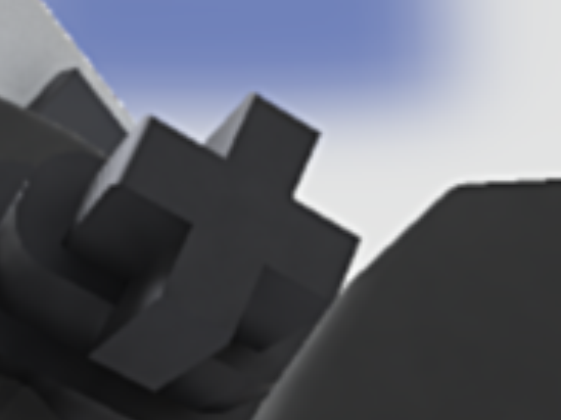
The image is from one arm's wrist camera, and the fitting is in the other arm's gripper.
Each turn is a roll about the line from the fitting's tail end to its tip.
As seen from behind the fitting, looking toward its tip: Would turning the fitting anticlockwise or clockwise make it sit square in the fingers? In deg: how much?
11° anticlockwise
